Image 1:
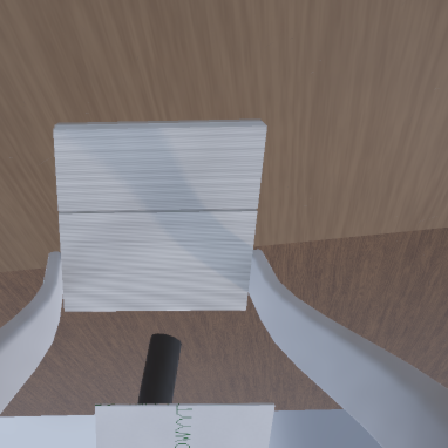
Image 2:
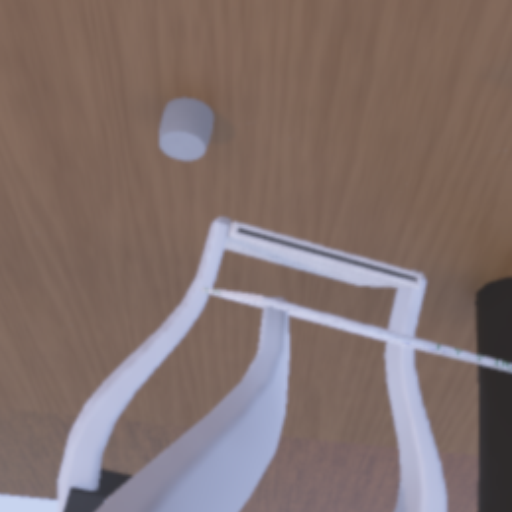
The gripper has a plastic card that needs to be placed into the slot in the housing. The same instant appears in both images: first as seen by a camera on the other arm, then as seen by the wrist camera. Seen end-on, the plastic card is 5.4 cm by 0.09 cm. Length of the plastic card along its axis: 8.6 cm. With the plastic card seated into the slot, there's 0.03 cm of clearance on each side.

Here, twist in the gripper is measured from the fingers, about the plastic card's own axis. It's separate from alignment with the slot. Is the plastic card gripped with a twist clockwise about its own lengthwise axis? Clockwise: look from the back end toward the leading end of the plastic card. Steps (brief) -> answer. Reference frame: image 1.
Across its leading end, its midline runs from (99, 404) to (269, 403)
Square in the fingers, that would run from (102, 386) to (274, 423)
So it's rolled about 16° clockwise
So: yes

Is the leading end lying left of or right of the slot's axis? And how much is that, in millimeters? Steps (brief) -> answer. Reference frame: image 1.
Leading end at (184, 404), slot at (154, 307)
Gap along the axis ≈ 21.2 mm
Pushed straight in, it lands at (187, 349)
Its miss has a component of 35.2 px right
Scale that way ≈ 3.35 px/mm
Offset = 35.2 / 3.35 = 10.5 mm
So: 10.5 mm right

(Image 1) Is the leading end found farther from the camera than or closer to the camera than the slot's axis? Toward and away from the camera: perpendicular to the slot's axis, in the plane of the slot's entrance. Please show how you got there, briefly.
Image 1: leading end at (184, 404), slot at (154, 307)
Image 2: leading end at (303, 317), slot at (329, 255)
Let g be the gap along the axis, d the offset away from image 1's camera, and s the offset to the right in image 1
s ≈ 10.5 mm
In image 1 it looks 27.6 mm out along the axis: 0.78 g - 0.62 d + 0.03 s = 27.6
In image 2 it looks 14.8 mm across the axis (down is positive): -0.98 d - 0.2 s = 14.8
Solving: g = 21.3 mm, d = -17.2 mm
So: closer
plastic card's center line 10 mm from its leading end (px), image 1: (182, 428)
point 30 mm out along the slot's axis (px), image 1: (152, 378)
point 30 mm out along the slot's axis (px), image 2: (359, 252)
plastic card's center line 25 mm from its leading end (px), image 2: (328, 322)
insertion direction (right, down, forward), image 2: [-0.24, 0.16, 0.96]
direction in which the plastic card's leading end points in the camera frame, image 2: [-0.24, 0.16, 0.96]
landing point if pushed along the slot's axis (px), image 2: (286, 313)
